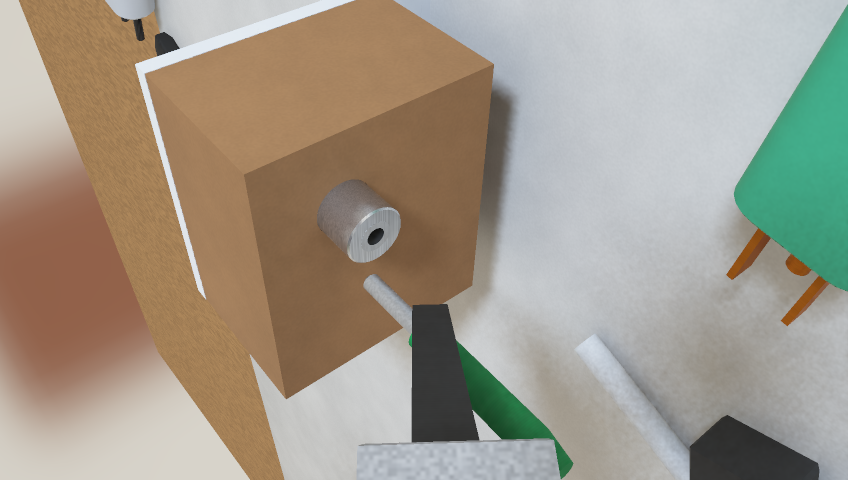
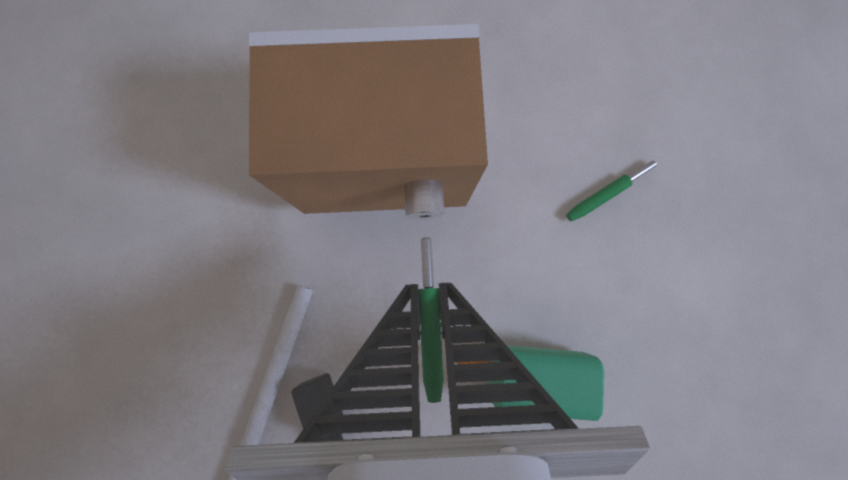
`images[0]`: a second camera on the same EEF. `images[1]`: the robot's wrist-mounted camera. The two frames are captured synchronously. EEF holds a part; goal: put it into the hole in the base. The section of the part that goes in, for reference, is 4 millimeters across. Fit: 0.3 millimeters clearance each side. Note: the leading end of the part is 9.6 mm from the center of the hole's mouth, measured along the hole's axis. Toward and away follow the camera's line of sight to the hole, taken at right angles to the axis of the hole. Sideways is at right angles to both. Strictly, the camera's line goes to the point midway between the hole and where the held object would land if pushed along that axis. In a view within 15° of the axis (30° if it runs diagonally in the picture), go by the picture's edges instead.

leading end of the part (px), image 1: (369, 280)
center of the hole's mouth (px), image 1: (375, 236)
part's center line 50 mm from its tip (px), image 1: (537, 446)
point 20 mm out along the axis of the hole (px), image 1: (432, 289)
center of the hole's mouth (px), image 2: (425, 216)
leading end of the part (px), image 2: (426, 238)
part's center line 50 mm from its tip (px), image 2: (433, 382)
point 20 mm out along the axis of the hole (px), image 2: (427, 268)
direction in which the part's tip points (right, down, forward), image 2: [-0.05, -0.99, 0.13]
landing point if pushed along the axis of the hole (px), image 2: (424, 211)
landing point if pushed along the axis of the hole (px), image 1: (343, 254)

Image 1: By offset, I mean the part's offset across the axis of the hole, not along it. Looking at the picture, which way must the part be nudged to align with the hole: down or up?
Up

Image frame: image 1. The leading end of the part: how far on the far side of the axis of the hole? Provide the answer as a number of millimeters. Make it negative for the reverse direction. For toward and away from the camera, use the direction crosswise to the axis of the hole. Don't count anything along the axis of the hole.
-4.0

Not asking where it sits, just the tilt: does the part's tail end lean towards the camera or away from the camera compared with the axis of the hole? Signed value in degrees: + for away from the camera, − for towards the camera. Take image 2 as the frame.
0
